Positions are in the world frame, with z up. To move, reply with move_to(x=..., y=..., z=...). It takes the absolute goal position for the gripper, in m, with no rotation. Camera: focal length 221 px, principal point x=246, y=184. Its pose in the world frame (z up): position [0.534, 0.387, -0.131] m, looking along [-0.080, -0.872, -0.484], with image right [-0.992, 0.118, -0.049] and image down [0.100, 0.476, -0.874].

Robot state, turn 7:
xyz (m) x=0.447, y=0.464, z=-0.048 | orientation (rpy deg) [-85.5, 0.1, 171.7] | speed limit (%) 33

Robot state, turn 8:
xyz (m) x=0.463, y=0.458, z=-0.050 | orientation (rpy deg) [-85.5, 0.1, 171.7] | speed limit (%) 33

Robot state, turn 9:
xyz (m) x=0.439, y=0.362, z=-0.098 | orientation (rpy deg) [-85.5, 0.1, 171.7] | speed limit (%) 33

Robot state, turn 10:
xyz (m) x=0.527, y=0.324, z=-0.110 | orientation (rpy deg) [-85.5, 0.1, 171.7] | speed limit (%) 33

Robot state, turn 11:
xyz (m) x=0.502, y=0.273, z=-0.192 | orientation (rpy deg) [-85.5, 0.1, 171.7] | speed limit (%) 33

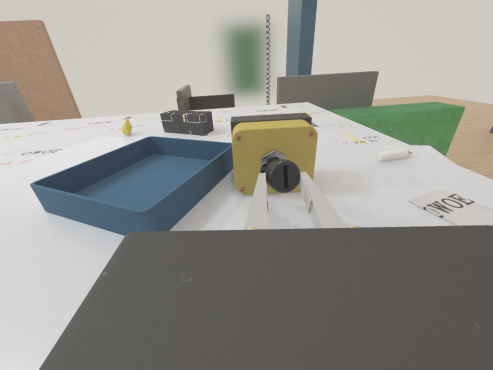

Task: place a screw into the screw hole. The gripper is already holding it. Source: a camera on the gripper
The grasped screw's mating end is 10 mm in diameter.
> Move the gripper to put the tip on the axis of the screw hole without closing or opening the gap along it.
move_to(x=0.495, y=0.274, z=-0.192)
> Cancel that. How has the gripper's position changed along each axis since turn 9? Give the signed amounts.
x=0.063, y=-0.089, z=-0.094
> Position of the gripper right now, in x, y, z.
x=0.502, y=0.273, z=-0.192
